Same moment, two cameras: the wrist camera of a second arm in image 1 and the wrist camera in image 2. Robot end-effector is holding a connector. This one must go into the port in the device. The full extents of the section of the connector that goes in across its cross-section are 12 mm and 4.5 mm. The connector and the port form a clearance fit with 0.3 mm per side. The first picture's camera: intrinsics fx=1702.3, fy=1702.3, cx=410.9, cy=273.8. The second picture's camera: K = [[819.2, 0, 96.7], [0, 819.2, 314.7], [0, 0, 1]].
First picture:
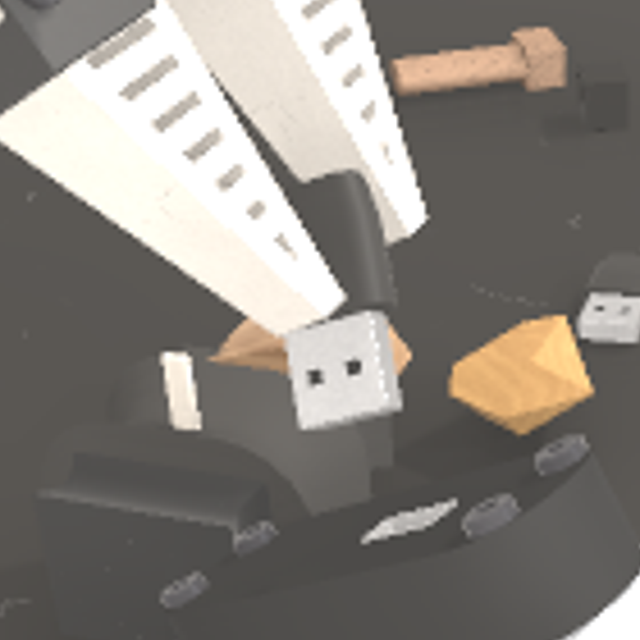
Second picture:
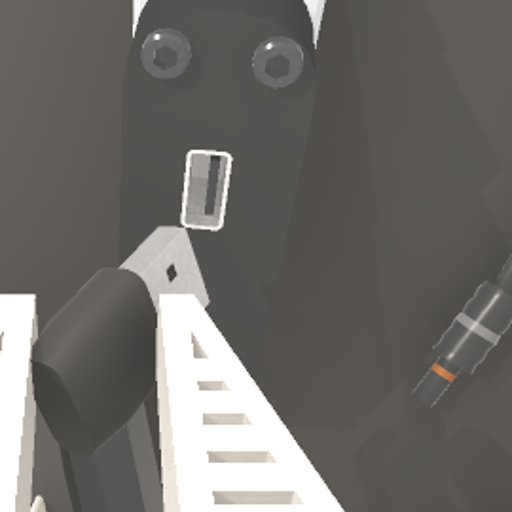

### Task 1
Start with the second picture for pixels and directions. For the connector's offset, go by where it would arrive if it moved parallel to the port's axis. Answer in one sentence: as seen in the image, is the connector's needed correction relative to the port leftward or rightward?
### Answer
Its needed correction is rightward.

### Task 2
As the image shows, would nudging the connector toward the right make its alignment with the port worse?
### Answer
No

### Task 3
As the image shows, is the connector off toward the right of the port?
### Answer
No

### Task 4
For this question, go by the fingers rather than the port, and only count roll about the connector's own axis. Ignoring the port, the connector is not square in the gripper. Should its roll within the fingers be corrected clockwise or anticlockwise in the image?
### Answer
Clockwise

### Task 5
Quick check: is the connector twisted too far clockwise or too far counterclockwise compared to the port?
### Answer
counterclockwise

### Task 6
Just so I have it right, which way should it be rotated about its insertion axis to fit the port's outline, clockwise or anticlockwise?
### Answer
Clockwise

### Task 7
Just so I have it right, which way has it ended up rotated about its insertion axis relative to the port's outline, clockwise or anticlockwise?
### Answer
Anticlockwise

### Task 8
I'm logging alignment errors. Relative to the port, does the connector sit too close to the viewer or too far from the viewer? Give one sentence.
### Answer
It sits too far from the viewer.

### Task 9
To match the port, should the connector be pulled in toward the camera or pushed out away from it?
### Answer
Pulled in

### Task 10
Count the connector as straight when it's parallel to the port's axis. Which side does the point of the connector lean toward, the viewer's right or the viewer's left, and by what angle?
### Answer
The viewer's right, 25°
